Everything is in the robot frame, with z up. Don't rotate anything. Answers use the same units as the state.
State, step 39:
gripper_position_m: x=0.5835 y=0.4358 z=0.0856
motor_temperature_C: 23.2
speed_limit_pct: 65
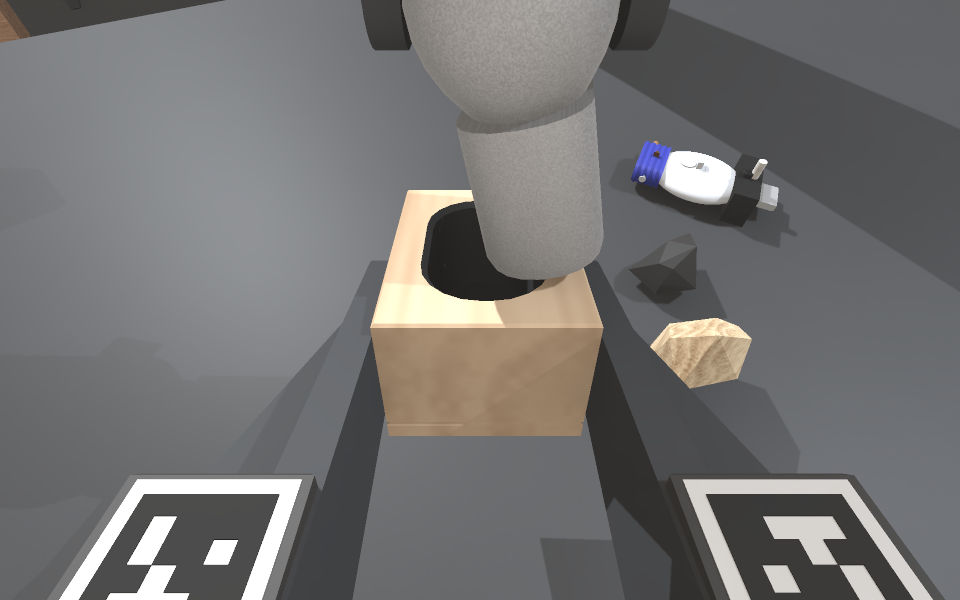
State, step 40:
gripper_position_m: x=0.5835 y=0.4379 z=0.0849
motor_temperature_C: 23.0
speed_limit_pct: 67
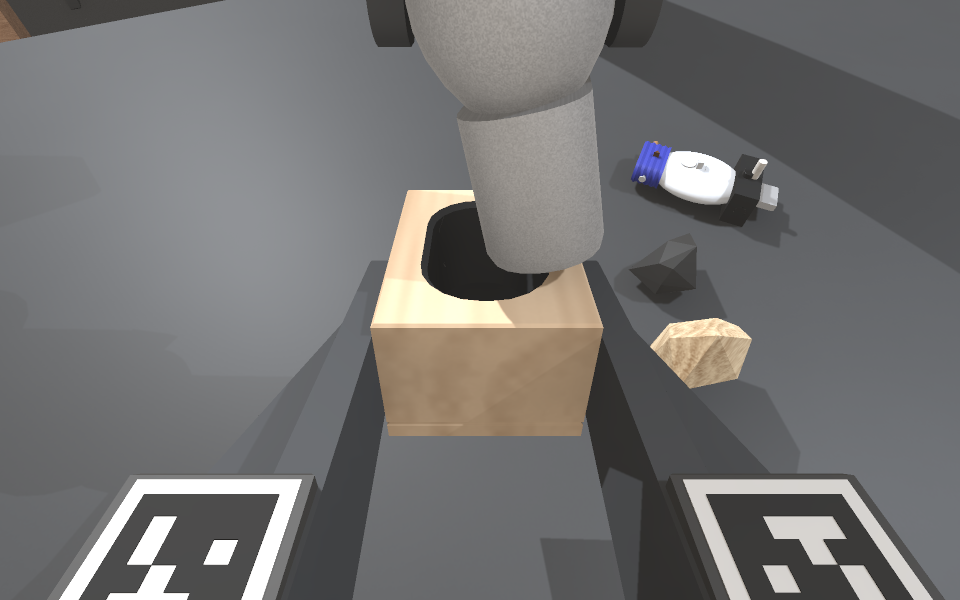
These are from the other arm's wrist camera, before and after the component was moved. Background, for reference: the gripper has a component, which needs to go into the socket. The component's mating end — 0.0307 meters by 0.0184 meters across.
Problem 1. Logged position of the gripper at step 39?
x=0.5835 y=0.4358 z=0.0856
